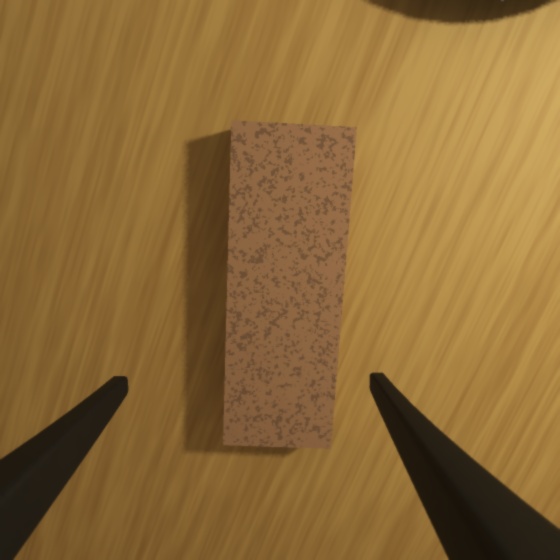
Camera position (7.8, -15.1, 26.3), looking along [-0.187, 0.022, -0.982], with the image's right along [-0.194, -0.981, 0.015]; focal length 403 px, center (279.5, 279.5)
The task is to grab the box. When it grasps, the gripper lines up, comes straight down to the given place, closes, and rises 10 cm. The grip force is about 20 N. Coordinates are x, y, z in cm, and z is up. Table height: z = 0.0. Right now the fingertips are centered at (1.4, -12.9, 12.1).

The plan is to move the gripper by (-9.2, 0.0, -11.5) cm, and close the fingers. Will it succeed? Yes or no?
Yes

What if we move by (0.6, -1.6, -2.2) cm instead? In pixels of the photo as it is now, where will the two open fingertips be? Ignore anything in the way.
(180, 342) and (393, 339)

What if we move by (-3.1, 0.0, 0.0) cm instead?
(148, 456) and (381, 452)

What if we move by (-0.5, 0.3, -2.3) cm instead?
(143, 372) and (352, 369)

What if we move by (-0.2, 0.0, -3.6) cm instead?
(156, 352) and (351, 350)

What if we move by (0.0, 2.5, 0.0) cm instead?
(62, 396) and (303, 393)

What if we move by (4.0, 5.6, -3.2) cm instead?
(5, 291) and (213, 289)

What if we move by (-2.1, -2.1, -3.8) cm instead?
(209, 380) and (399, 378)

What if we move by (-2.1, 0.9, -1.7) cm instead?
(134, 415) and (346, 412)
